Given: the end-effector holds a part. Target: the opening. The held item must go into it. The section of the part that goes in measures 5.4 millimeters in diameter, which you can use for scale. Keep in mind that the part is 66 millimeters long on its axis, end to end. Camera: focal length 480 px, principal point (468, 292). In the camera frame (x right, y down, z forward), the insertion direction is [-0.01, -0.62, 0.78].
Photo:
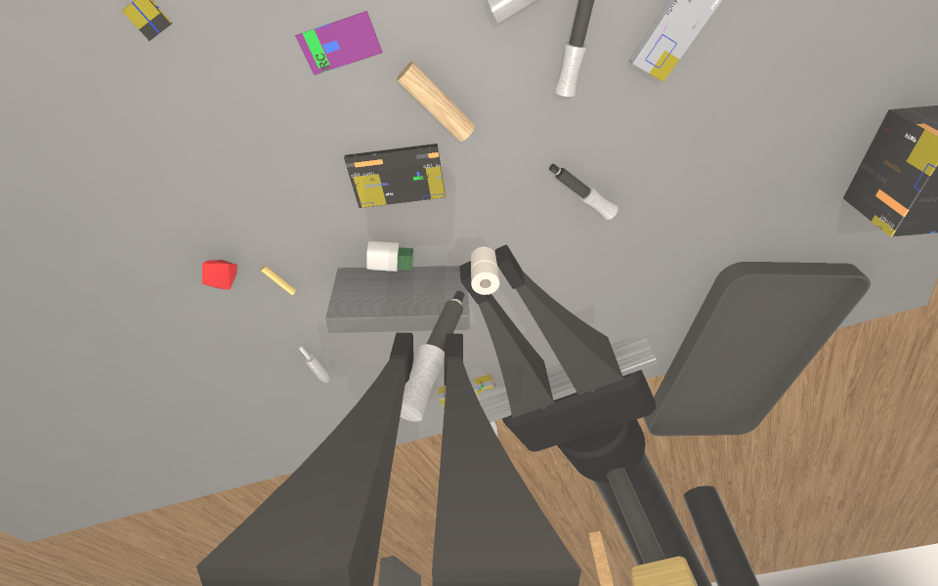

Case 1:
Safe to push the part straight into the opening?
Not yet. Swing the part's rear end 18.8 degrees right and 8.4 degrees closer to the camera, pivoting on its tip. Shift the part 0.0126 m right and 0.0019 m farther from the camera. Then slide it straight in.

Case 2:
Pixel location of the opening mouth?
(485, 283)

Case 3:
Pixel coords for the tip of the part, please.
(460, 294)

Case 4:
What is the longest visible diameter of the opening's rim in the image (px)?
11 px

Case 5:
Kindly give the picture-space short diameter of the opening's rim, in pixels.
9 px

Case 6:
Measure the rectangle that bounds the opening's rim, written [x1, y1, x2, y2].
[479, 279, 491, 288]

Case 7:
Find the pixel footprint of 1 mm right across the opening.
2.0

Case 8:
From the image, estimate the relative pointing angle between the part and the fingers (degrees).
28.7 degrees

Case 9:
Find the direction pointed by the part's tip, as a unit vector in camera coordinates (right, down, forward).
[0.31, -0.70, 0.65]

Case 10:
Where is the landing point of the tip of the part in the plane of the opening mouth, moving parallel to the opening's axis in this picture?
(460, 281)
